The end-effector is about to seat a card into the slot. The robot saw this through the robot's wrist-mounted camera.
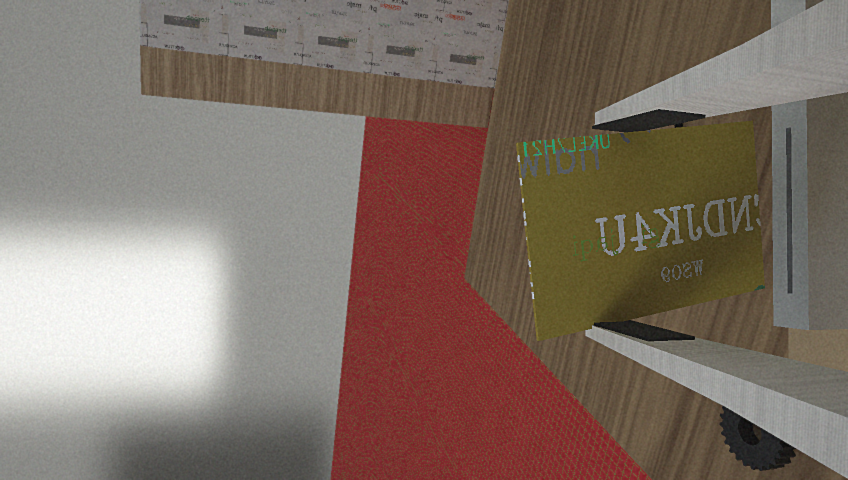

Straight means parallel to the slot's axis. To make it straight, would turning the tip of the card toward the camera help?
Yes

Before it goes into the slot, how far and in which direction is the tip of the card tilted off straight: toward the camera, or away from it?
3° away from the camera

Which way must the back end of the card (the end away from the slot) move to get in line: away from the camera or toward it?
Away from the camera

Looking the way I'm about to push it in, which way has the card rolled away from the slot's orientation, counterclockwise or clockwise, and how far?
Clockwise, 4°.

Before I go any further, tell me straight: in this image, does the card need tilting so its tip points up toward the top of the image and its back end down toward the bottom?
No

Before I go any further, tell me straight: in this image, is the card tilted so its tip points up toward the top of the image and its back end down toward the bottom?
Yes

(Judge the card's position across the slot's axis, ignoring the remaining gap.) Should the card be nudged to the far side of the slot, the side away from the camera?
Yes

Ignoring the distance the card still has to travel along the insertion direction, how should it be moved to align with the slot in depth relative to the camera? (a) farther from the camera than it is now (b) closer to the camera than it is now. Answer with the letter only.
a

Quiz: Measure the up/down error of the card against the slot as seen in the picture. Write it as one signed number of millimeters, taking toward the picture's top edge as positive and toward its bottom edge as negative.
+1.0 mm

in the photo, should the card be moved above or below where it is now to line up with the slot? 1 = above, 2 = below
2
